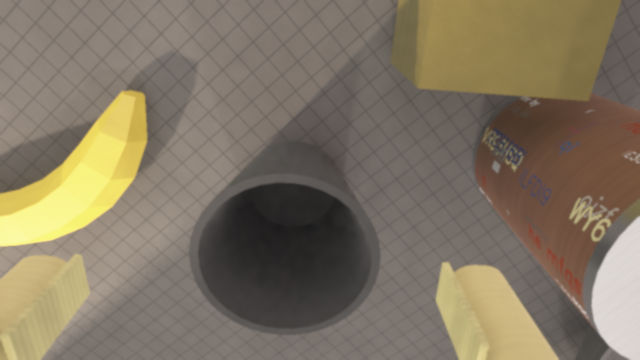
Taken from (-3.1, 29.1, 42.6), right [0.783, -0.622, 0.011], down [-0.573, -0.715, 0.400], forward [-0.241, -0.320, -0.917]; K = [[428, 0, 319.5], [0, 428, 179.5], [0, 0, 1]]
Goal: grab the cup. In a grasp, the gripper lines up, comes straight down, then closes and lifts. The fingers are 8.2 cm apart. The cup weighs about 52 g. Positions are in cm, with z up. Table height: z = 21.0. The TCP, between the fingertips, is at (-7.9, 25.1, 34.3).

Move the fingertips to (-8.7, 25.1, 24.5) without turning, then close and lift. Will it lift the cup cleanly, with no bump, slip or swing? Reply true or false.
false

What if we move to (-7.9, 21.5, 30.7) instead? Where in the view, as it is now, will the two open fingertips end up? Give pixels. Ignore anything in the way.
(223, 276) and (465, 281)

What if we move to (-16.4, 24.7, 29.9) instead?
(5, 327) and (222, 331)
